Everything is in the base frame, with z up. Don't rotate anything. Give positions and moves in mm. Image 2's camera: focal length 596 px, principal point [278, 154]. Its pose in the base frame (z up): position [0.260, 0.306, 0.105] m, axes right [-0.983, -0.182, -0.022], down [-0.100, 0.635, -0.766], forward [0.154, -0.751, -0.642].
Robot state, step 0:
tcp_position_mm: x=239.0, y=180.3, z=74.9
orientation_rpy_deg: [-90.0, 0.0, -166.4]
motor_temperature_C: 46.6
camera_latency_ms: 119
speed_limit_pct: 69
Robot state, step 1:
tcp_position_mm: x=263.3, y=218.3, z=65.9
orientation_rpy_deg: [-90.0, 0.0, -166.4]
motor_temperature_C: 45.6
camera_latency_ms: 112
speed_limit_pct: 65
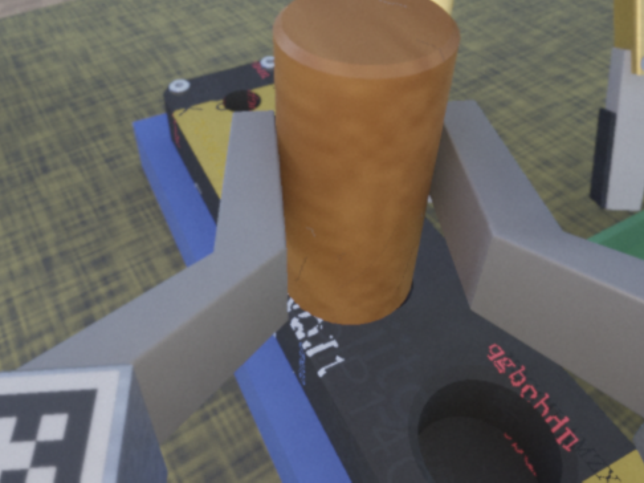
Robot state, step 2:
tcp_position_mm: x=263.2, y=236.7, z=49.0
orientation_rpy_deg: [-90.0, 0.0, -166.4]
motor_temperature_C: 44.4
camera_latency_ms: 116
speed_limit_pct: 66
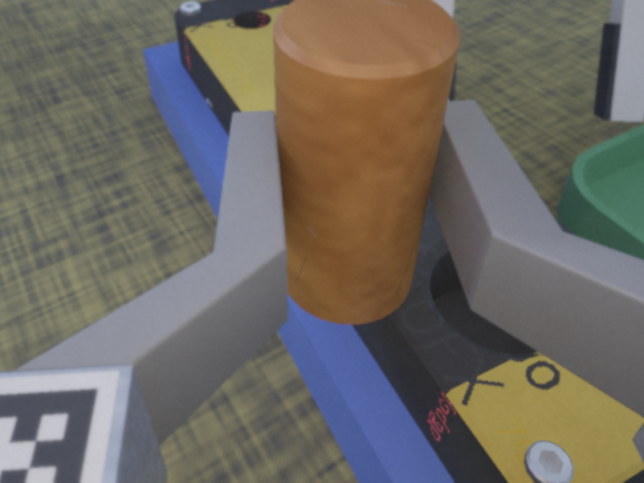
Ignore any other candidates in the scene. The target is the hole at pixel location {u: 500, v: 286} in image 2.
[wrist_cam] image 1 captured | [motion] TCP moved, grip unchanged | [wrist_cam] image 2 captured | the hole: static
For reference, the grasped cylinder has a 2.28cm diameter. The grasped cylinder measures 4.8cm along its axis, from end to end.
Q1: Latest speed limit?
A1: 66%
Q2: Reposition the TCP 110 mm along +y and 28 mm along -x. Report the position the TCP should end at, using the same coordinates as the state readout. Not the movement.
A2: x=235.2, y=346.7, z=49.0
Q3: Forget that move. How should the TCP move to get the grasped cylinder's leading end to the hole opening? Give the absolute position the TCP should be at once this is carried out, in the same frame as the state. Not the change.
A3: x=236.6, y=234.7, z=47.9
